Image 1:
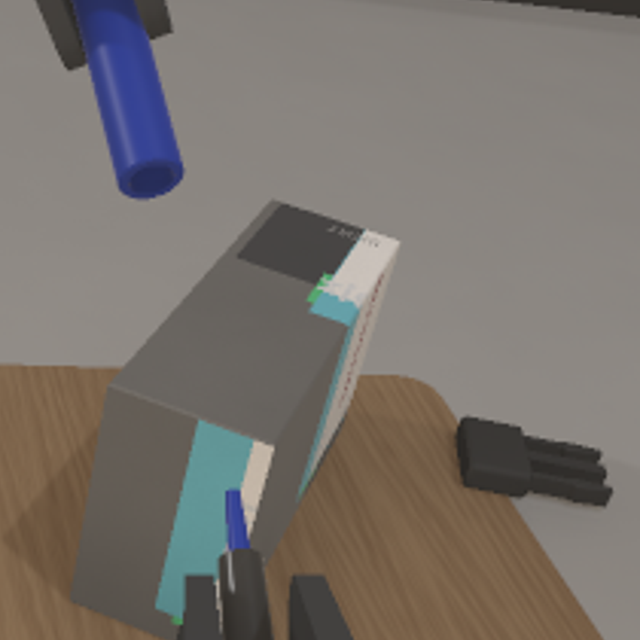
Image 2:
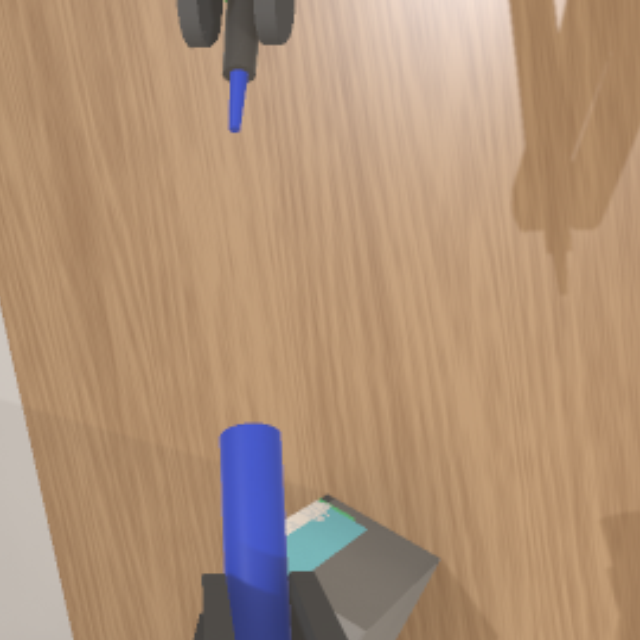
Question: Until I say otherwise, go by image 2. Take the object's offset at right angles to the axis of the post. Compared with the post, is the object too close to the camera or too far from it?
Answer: Too close

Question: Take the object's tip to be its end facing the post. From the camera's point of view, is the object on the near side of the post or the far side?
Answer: The near side.

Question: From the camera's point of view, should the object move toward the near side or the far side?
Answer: Toward the far side.

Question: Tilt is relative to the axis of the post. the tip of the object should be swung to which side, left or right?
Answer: right

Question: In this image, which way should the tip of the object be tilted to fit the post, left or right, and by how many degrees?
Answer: Right, 6 degrees

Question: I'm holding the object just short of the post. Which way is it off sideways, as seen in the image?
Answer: Right.

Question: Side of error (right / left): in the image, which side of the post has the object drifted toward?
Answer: Right

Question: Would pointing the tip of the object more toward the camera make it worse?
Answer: No

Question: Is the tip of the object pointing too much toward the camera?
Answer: No

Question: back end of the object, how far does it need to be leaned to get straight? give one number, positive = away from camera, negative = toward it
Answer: +11°
